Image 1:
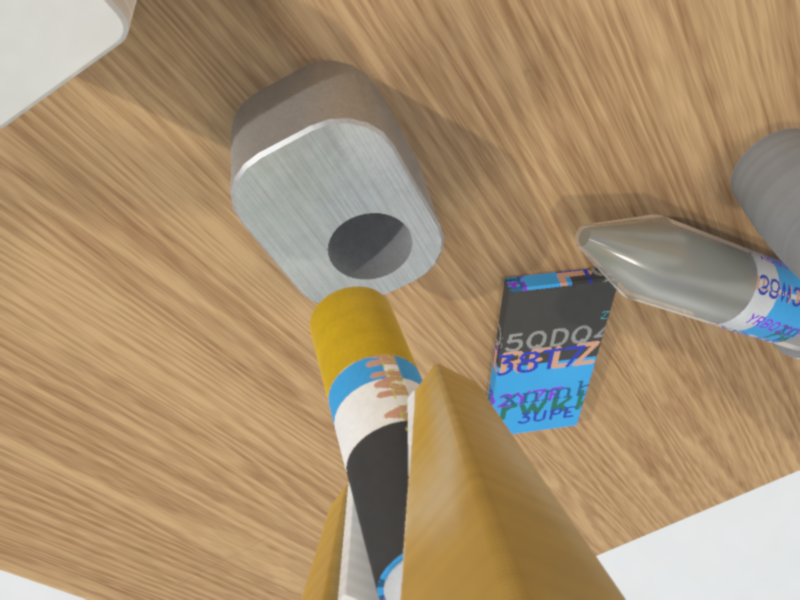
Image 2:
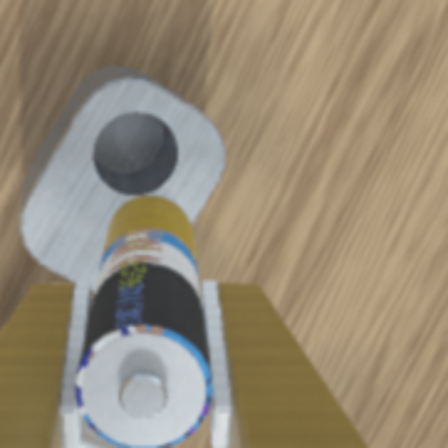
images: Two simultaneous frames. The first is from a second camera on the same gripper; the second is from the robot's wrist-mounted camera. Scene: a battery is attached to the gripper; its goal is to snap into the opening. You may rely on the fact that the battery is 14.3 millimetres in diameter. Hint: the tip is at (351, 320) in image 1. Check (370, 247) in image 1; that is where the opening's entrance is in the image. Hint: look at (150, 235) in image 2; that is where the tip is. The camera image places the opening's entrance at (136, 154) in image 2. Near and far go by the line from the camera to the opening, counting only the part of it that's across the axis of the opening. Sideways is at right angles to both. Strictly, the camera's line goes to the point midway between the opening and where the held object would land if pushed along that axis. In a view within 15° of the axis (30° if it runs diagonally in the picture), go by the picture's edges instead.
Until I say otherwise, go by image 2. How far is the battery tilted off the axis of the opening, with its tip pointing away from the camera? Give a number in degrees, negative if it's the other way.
4

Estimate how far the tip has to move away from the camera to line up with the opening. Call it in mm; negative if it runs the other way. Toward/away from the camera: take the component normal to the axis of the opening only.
-7.1

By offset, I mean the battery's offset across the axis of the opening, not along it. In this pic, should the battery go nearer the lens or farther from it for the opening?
Nearer

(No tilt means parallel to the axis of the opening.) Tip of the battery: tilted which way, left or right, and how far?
8° to the right

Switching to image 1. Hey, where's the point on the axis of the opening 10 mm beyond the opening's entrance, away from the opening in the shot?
(377, 280)

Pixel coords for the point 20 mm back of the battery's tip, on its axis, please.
(378, 400)

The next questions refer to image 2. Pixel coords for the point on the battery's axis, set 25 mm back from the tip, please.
(147, 294)

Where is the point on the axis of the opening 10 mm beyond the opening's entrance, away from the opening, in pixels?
(143, 166)

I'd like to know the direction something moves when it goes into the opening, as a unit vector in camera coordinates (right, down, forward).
[-0.14, -0.21, 0.97]

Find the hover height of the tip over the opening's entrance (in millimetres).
24.8 mm

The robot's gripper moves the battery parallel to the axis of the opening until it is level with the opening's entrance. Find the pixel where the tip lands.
(132, 194)

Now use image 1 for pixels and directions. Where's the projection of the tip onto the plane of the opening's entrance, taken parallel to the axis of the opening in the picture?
(336, 230)

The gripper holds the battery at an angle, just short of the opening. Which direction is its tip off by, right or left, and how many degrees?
Left, 6 degrees

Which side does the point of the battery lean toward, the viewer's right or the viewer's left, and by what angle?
The viewer's left, 6°

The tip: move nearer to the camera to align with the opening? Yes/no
No

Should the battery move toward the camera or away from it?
away
